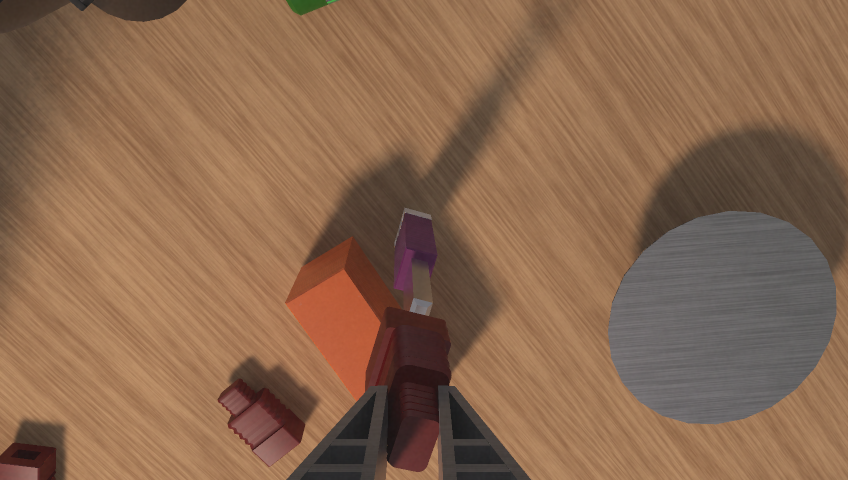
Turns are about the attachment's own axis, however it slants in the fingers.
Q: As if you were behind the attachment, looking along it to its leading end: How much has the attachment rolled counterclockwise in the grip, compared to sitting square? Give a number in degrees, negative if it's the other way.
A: -17

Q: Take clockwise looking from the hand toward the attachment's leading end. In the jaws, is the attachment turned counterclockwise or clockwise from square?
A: clockwise
